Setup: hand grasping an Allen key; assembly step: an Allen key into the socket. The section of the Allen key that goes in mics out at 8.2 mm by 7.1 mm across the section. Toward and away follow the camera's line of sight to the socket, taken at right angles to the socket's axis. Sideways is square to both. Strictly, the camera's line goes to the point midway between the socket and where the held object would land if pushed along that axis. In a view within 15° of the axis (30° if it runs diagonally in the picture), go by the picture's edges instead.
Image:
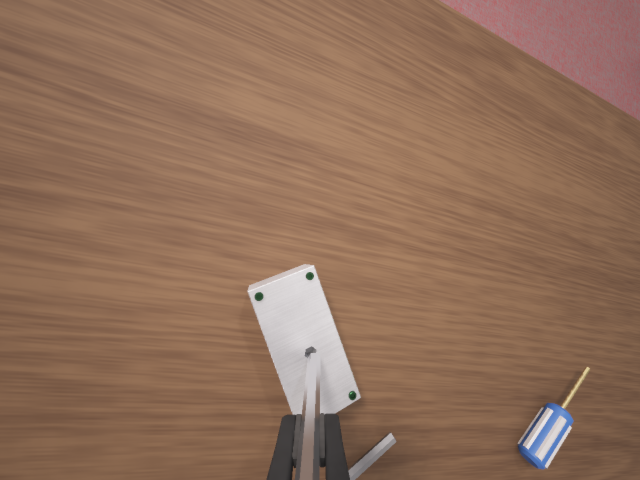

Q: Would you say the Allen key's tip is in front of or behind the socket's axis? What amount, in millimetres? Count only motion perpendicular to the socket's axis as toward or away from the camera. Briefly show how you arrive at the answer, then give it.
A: Tip at (314, 357), socket at (310, 352)
Gap along the axis ≈ 2.6 mm
Pushed straight in, it lands at (313, 356)
Its miss has a component of 4.2 px away from the viewer
Scale that way ≈ 1.47 px/mm
Offset = 4.2 / 1.47 = 2.9 mm
So: 2.9 mm behind

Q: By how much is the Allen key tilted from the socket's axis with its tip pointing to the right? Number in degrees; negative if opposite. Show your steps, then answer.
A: Tip at (314, 357)
50 mm back along its center line: (310, 422)
If it were straight, that would be at (341, 405)
The difference has a component of 36.0 px to the left
At about 2.49 px/mm, that's 36.0 / 2.49 = 14.5 mm
Its rear end leans asin(14.5 / 50) = 17° that way, so its tip points to the right
So: 17

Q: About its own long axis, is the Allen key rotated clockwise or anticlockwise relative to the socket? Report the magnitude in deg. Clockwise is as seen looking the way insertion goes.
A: 18° clockwise

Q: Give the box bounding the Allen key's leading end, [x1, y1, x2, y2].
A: [309, 353, 319, 362]

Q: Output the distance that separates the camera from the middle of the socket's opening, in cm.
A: 16.6 cm

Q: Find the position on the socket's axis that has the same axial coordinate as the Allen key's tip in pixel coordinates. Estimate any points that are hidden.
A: (311, 354)
